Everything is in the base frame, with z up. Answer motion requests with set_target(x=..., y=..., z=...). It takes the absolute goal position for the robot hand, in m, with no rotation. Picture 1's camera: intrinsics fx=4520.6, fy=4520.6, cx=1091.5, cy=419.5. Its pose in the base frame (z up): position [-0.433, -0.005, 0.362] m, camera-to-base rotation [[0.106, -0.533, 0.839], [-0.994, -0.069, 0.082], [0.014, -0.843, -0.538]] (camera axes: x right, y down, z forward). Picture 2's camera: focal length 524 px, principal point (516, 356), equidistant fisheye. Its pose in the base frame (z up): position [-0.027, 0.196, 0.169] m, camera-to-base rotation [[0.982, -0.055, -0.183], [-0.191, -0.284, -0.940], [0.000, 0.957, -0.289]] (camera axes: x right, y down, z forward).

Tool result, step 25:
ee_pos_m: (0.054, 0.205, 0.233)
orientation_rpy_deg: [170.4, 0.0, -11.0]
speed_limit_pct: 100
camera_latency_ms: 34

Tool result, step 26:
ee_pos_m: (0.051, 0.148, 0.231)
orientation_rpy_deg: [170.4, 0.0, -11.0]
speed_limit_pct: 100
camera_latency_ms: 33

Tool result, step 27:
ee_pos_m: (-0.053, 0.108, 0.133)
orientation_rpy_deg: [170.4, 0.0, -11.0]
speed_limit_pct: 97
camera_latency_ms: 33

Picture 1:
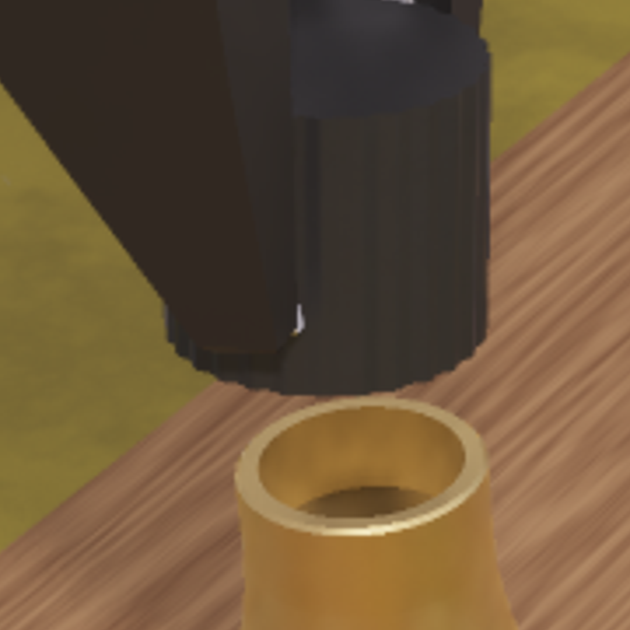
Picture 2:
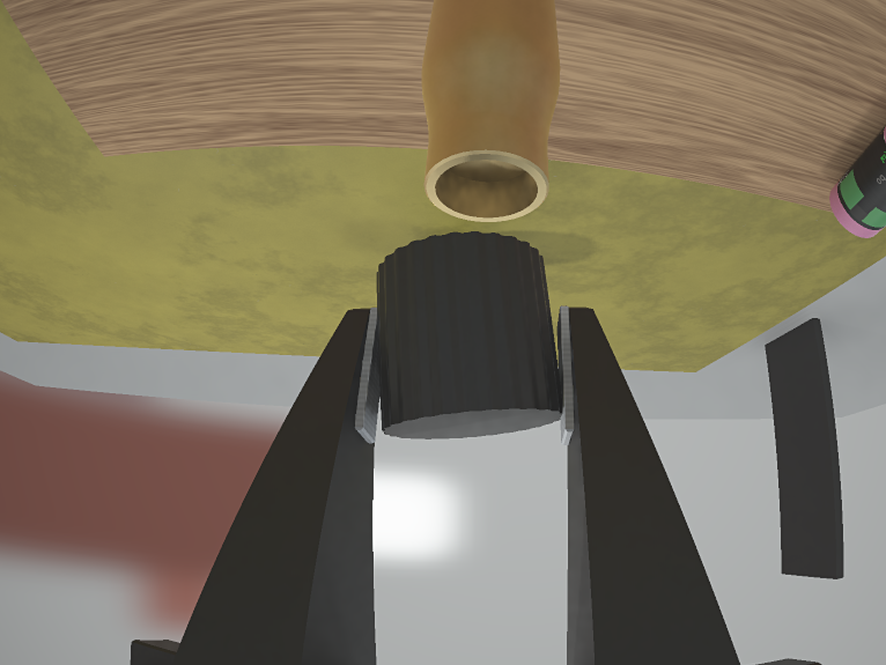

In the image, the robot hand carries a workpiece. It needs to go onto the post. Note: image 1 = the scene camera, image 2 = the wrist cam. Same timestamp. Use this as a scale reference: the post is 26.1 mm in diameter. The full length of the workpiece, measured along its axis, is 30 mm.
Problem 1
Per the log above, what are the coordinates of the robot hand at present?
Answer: (-0.053, 0.108, 0.133)

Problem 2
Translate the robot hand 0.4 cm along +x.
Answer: set_target(x=-0.049, y=0.108, z=0.133)

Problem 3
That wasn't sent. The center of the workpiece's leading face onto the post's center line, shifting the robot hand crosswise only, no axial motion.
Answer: set_target(x=-0.049, y=0.107, z=0.133)

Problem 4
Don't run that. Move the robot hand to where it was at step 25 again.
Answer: set_target(x=0.054, y=0.205, z=0.233)

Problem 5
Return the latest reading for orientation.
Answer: [170.4, 0.0, -11.0]
